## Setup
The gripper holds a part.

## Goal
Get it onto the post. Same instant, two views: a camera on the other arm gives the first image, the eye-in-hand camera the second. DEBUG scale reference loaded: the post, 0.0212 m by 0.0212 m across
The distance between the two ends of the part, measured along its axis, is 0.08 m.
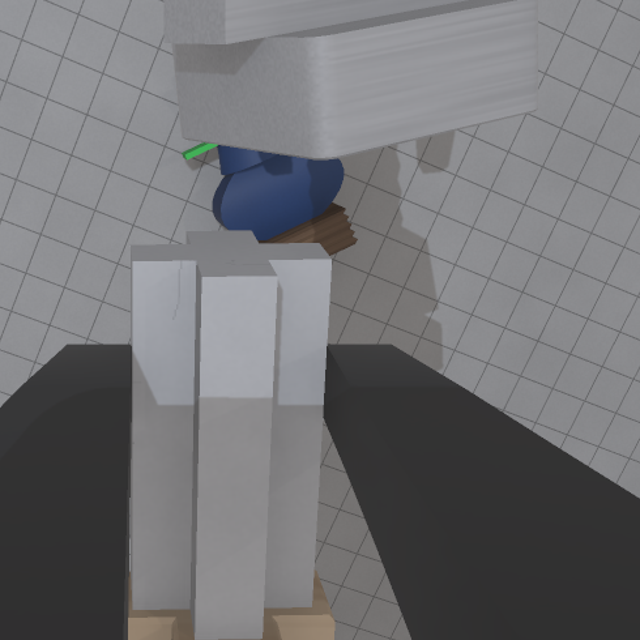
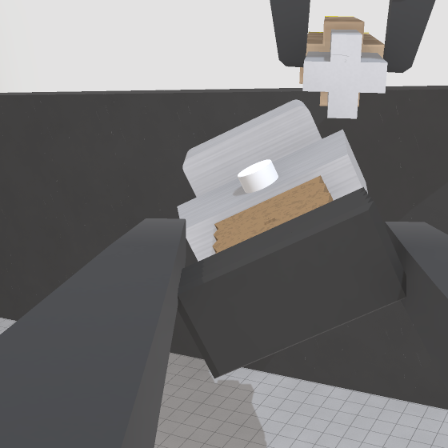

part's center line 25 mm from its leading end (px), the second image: (273, 206)
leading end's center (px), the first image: (351, 124)
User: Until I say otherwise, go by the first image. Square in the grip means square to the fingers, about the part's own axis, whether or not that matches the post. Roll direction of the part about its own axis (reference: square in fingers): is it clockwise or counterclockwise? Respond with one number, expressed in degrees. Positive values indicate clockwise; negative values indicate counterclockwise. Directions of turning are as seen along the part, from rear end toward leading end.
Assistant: -26
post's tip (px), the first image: (228, 251)
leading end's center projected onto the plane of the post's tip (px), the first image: (347, 203)
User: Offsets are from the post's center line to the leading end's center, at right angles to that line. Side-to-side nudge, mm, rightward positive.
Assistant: -14 mm
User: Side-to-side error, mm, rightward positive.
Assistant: 14 mm
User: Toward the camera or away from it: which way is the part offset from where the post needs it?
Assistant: Away
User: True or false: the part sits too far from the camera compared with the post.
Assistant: True
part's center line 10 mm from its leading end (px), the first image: (347, 43)
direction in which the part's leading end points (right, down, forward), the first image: [0.13, 0.93, 0.35]
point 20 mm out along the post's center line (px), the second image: (346, 85)
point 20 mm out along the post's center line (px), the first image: (233, 61)
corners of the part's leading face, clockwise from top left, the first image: (174, 138), (372, 96), (547, 109), (324, 162)
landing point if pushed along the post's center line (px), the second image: (270, 173)
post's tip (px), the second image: (344, 77)
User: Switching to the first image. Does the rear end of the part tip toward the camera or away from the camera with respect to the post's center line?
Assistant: toward
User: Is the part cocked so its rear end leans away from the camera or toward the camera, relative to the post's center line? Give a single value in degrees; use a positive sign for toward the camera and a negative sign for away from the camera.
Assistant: 2
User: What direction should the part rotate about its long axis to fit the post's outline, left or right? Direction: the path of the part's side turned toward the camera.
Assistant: left
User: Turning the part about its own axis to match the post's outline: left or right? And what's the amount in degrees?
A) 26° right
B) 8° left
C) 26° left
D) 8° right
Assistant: C
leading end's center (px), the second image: (268, 182)
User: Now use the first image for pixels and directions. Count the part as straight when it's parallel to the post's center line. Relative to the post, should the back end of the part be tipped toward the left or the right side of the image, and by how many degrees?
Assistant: Toward the right side, 7 degrees
